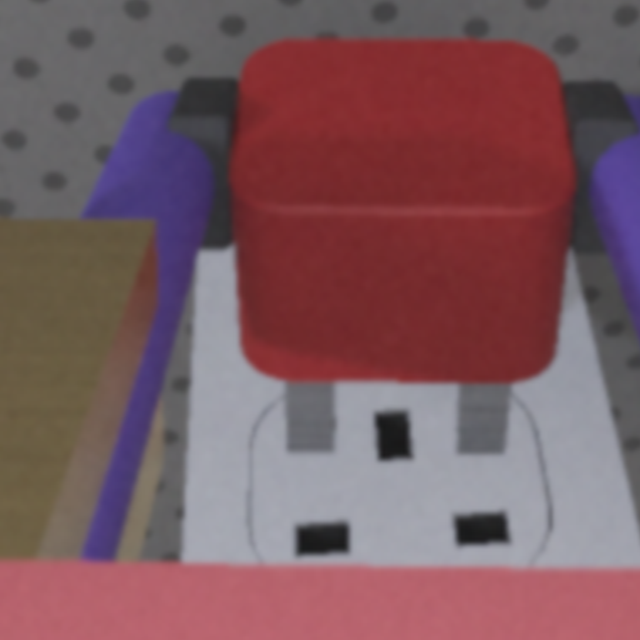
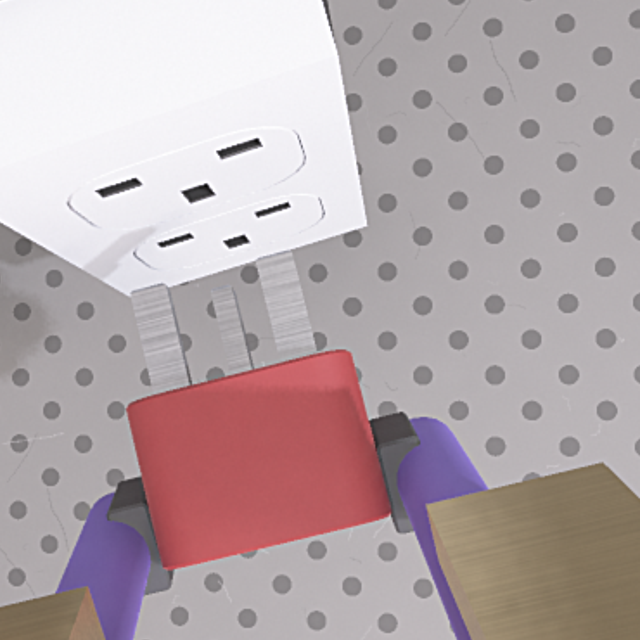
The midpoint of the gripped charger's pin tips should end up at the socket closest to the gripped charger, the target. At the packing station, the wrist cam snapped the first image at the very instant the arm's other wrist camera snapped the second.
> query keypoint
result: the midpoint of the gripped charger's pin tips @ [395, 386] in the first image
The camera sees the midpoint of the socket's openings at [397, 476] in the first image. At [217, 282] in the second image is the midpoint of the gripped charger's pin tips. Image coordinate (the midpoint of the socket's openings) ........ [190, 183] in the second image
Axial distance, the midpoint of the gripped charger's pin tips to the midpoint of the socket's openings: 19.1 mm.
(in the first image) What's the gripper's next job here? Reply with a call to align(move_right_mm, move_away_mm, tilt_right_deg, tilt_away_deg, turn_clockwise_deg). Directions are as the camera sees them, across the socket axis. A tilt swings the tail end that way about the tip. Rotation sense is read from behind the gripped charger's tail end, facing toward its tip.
align(0.0, 0.0, -2, 0, -4)
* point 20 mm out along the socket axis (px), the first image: [395, 381]
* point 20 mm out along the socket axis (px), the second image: [219, 287]
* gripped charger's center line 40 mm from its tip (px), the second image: [270, 499]
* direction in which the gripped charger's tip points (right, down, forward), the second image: [-0.24, -0.97, 0.10]
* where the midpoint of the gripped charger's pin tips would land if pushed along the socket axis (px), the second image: [190, 183]
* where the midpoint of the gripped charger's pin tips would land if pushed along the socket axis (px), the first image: [397, 476]
